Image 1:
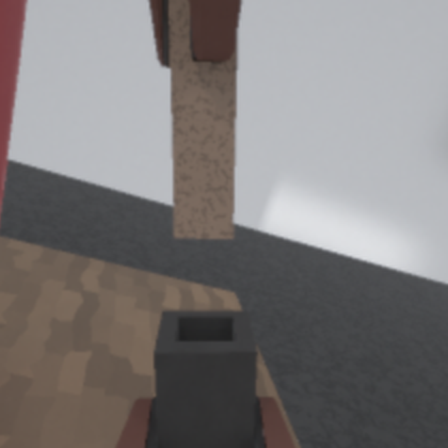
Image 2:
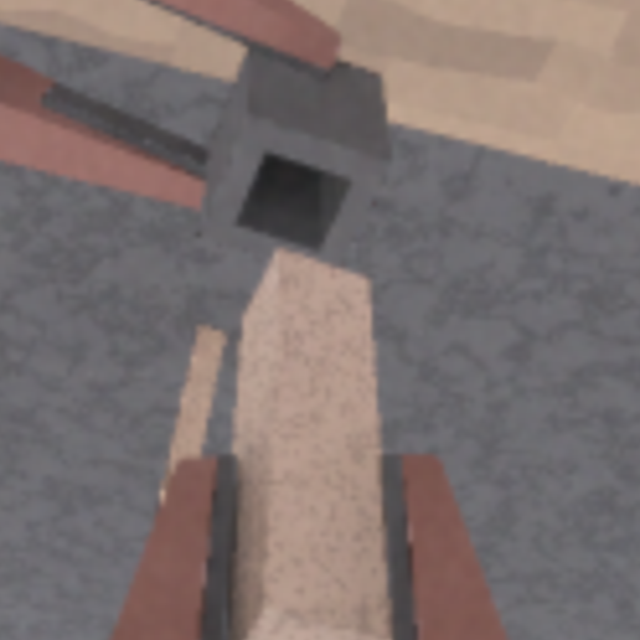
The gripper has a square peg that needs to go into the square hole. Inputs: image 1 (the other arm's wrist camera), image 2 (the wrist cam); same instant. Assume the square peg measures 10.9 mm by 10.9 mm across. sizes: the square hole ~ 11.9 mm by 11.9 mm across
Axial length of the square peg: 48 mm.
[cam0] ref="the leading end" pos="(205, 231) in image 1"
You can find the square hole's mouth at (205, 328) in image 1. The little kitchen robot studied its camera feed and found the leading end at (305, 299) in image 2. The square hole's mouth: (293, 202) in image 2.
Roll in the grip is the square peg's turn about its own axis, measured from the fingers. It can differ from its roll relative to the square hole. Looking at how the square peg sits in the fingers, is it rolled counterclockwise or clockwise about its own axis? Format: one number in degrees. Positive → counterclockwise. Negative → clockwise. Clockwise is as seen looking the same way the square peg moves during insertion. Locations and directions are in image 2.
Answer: -23
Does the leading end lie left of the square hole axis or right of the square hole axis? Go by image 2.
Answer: Right
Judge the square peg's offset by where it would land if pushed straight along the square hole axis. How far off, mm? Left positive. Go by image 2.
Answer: -2 mm
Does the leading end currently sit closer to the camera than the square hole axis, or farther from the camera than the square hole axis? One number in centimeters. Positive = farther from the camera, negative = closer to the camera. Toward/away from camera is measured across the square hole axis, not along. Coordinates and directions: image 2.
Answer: 0.0
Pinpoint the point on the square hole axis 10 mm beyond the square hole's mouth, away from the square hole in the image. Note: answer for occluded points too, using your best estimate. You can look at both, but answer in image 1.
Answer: (205, 282)
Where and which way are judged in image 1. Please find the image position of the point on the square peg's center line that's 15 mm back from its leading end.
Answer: (205, 150)
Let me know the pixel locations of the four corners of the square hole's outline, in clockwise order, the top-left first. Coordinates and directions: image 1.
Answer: (178, 316), (233, 316), (236, 341), (175, 341)
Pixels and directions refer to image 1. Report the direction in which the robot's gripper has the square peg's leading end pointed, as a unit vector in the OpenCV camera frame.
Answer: [-0.02, 0.93, 0.37]
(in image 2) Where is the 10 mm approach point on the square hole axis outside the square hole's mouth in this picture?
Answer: (292, 247)
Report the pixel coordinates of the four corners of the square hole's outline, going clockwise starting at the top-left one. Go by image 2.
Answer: (265, 150), (353, 180), (319, 252), (234, 225)
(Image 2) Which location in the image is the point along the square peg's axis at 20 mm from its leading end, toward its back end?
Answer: (304, 420)
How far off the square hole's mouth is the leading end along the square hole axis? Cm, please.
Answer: 2.0 cm
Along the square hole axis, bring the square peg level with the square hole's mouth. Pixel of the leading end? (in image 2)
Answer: (305, 205)
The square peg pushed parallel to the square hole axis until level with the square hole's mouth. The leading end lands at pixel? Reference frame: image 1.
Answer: (205, 325)
